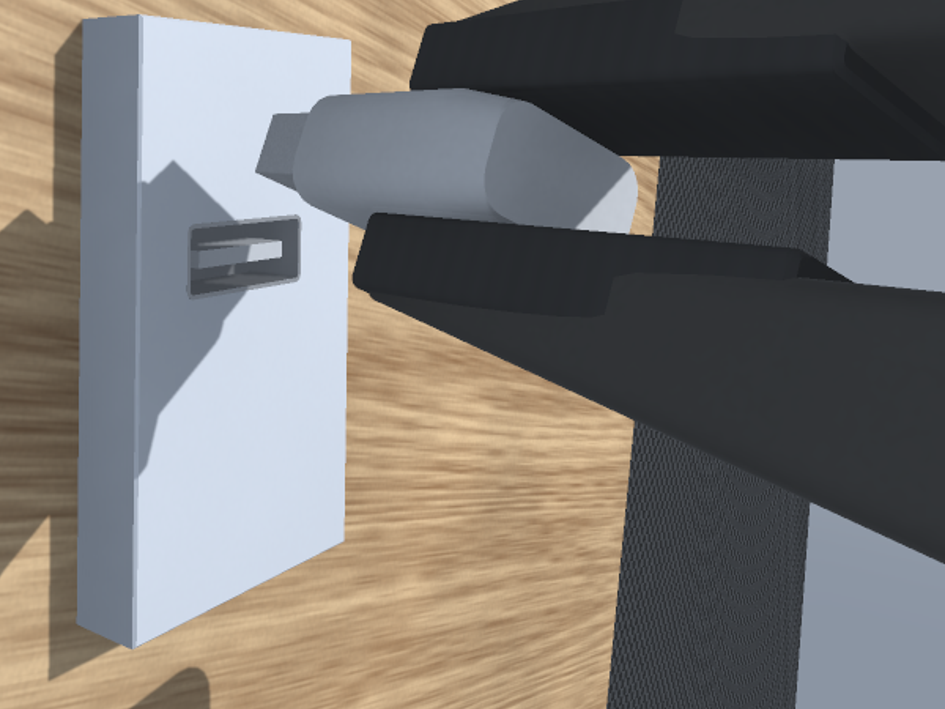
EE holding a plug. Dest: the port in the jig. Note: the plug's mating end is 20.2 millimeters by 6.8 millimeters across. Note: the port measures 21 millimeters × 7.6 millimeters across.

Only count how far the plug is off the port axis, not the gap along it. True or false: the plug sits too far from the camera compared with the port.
False

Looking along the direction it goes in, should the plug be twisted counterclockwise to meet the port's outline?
Yes.

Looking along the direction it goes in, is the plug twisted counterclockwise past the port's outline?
No.

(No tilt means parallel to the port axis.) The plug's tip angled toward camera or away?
away

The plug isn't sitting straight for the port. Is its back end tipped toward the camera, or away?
Toward

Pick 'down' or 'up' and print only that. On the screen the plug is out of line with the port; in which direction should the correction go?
down
